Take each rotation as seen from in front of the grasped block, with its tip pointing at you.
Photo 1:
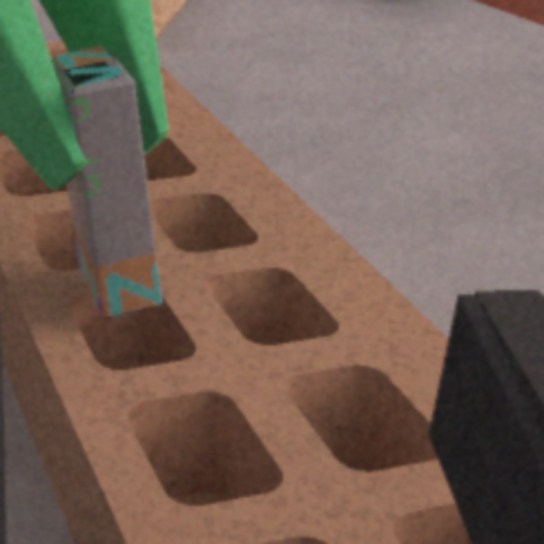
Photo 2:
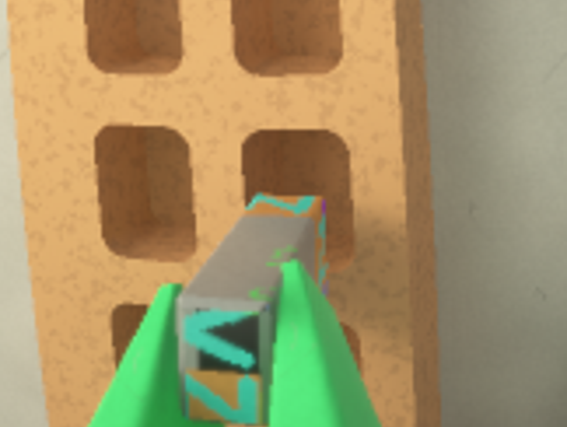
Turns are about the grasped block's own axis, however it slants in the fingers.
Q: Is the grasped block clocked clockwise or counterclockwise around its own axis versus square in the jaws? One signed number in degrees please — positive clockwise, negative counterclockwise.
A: -16
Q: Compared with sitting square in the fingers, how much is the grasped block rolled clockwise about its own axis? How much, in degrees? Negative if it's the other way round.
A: -16
